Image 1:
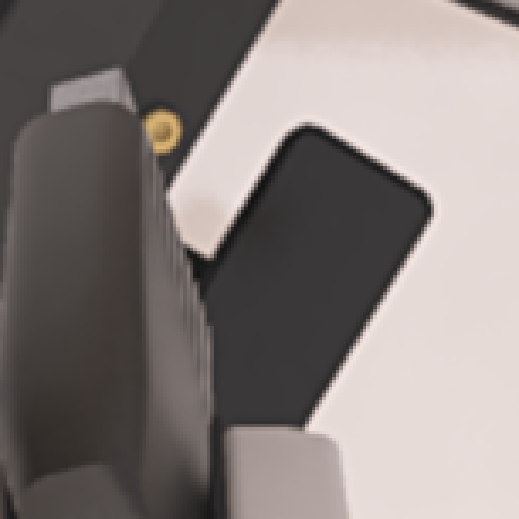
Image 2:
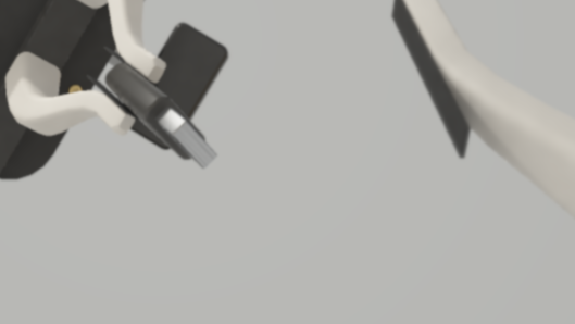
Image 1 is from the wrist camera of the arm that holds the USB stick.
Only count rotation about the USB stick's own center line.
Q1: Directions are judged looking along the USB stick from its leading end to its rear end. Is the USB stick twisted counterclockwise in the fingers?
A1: no
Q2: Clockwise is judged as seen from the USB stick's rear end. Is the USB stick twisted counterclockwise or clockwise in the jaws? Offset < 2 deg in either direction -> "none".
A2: counterclockwise
